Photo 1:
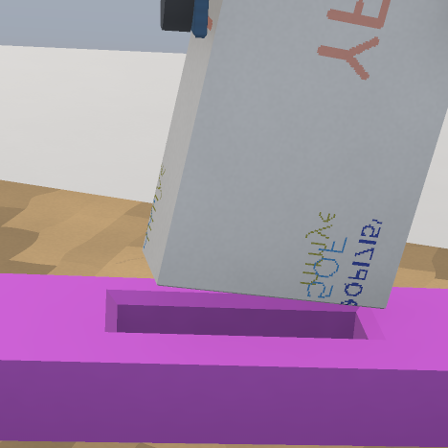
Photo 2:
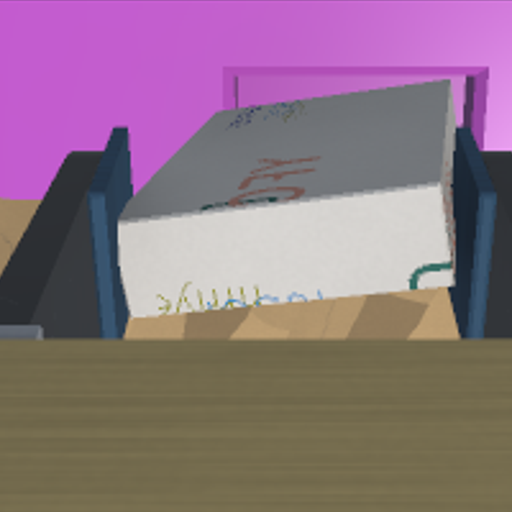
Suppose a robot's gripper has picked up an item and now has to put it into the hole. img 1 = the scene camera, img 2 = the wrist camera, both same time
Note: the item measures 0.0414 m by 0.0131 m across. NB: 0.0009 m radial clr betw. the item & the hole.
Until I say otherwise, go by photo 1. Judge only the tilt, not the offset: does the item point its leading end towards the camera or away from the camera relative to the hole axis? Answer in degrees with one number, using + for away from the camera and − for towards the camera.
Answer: 2
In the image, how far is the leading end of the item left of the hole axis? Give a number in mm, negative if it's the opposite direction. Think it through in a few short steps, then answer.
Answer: Leading end at [264, 281], hole at [242, 314]
Gap along the axis ≈ 6.0 mm
Pushed straight in, it lands at [261, 313]
Its miss has a component of 18.9 px right
Scale that way ≈ 5.74 px/mm
Offset = 18.9 / 5.74 = 3.3 mm
So: -3.3
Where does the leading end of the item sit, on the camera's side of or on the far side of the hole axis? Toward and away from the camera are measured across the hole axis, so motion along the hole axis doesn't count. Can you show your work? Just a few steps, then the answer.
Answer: Photo 1: leading end at [264, 281], hole at [242, 314]
Photo 2: leading end at [337, 131], hole at [354, 118]
Let g be the gap along the axis, d the offset away from photo 1's camera, and s the offset to the right in photo 1
s ≈ 3.3 mm
In photo 1 it looks 5.9 mm out along the axis: 0.92 g + 0.38 d = 5.9
In photo 2 it looks 1.6 mm out along the axis: 0.3 g + 0.91 d - 0.3 s = 1.6
Solving: g = 6.1 mm, d = 0.8 mm
So: far side
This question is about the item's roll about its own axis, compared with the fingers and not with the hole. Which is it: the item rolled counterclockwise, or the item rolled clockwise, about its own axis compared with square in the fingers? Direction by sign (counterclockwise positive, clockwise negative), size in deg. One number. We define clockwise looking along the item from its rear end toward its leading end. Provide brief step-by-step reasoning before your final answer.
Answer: Across its leading end, its midline runs from [148, 268] to [372, 293]
Square in the fingers, that would run from [146, 259] to [377, 302]
So it's rolled about 10° counterclockwise
So: 10
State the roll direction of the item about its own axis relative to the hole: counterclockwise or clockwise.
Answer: counterclockwise
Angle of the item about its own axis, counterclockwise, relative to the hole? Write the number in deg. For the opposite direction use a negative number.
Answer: 10
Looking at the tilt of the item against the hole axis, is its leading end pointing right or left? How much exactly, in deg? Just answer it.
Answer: 9 degrees left
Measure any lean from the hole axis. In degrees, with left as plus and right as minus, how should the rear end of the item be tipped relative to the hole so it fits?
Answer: +9°
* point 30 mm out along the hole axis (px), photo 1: [256, 146]
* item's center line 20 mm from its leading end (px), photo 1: [293, 174]
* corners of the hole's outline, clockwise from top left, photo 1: [117, 293], [357, 301], [372, 334], [117, 327]
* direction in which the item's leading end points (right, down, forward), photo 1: [-0.25, 0.90, 0.36]
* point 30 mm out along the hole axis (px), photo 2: [364, 175]
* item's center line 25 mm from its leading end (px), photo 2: [318, 170]
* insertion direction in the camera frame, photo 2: [0.00, -0.39, 0.92]
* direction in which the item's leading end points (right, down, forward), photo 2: [0.16, -0.33, 0.93]
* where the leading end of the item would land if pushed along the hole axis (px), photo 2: [335, 121]
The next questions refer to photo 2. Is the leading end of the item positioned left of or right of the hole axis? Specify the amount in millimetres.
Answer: 3.4 mm left
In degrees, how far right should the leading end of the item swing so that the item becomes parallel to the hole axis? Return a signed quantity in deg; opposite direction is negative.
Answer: -8
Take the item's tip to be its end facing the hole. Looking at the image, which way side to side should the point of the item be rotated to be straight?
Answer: Left
